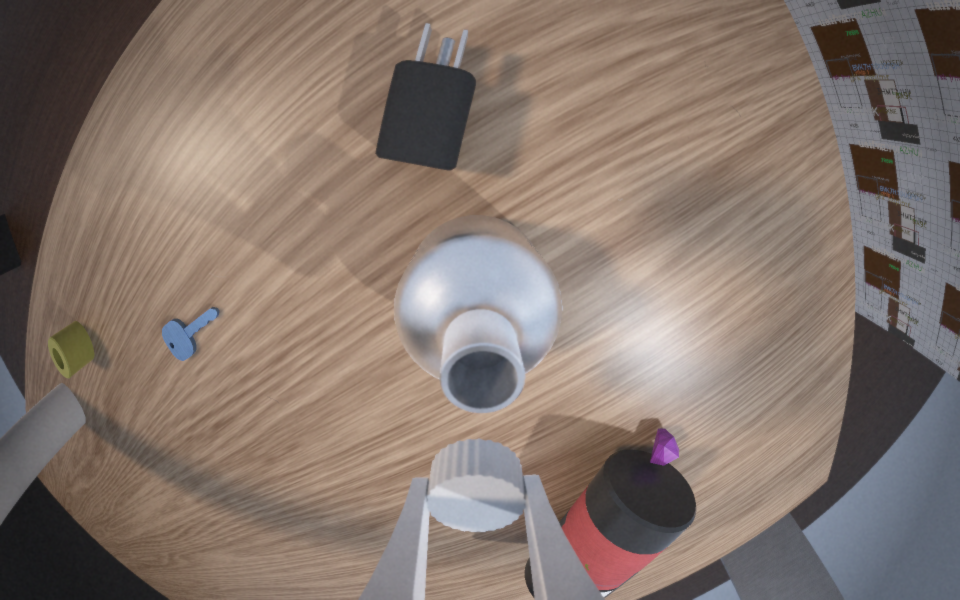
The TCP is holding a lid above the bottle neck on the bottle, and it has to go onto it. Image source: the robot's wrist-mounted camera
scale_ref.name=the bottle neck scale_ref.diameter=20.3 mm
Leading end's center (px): [476, 470]
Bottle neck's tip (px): [482, 381]
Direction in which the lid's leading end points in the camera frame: [0.00, -0.34, 0.94]

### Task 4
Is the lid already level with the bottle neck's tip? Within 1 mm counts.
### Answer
Yes
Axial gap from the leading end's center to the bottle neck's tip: 0.7 mm
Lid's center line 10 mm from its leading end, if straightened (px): [477, 498]
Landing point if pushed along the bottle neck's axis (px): [476, 469]

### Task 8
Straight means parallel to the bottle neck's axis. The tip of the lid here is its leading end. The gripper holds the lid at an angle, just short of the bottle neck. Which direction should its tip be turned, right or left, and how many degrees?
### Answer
Left, 2 degrees

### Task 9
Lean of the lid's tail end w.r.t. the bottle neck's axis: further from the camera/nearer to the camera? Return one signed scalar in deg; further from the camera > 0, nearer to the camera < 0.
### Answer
-2

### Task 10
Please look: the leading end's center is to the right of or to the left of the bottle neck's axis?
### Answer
Left

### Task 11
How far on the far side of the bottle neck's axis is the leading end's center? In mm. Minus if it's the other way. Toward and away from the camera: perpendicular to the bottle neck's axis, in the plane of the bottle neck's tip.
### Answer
31.1

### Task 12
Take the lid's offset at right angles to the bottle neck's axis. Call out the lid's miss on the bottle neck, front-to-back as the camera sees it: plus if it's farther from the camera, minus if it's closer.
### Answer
+31.1 mm
